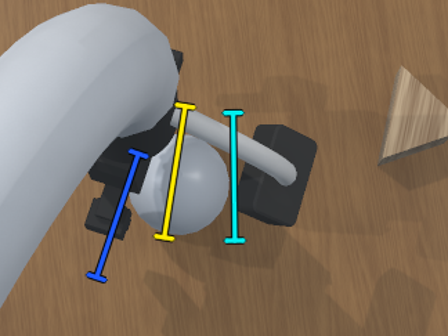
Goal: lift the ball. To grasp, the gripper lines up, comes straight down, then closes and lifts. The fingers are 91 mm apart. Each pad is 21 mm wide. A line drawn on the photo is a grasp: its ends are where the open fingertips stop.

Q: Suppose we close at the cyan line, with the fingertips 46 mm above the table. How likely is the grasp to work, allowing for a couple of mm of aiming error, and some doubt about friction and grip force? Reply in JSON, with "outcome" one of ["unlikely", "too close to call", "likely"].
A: {"outcome": "unlikely"}
